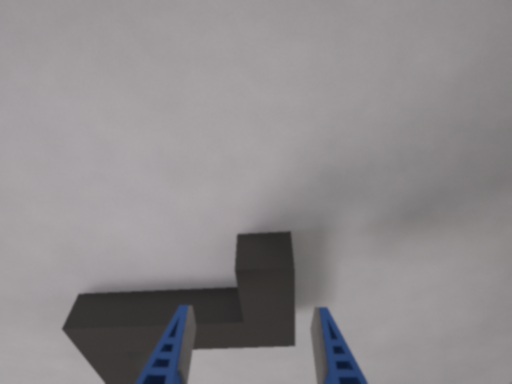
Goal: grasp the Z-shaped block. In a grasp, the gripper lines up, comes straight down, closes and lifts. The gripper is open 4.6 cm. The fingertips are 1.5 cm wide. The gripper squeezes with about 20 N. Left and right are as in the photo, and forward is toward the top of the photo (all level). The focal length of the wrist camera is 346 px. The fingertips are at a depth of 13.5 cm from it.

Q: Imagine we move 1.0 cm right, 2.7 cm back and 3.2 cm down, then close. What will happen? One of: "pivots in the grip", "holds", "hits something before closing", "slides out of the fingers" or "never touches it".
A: hits something before closing

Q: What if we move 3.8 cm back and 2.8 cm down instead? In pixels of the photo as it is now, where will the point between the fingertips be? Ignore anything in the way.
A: [254, 308]

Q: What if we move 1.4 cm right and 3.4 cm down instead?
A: [284, 251]

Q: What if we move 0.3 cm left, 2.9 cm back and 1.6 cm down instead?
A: [247, 320]

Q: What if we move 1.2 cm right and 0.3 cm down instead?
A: [282, 310]

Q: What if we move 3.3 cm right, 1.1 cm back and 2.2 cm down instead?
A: [325, 287]

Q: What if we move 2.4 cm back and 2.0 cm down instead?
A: [254, 308]
